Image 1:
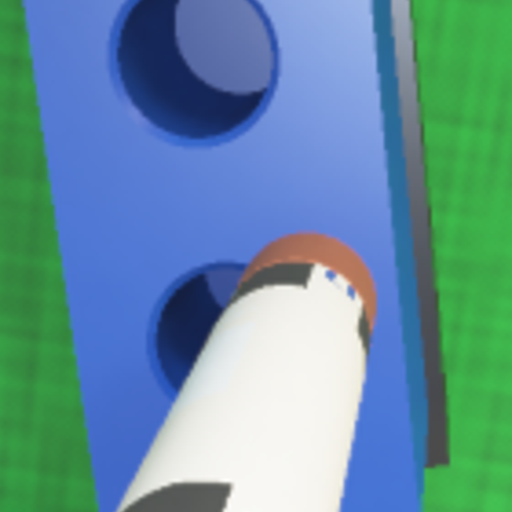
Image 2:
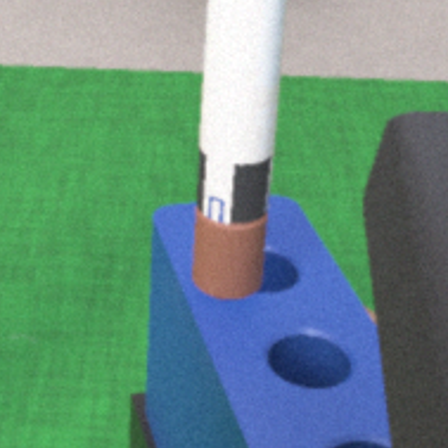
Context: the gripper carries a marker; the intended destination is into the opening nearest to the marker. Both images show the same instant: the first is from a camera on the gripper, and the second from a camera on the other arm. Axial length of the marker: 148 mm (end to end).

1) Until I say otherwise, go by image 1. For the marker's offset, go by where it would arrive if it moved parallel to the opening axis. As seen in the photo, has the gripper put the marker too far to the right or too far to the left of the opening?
It has put it too far to the right.
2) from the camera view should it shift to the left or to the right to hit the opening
to the left
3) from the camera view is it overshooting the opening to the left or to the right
to the right
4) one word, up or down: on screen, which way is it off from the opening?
up
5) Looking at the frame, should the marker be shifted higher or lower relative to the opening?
Lower
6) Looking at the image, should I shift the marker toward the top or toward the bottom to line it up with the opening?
Shift it toward the bottom of the image.
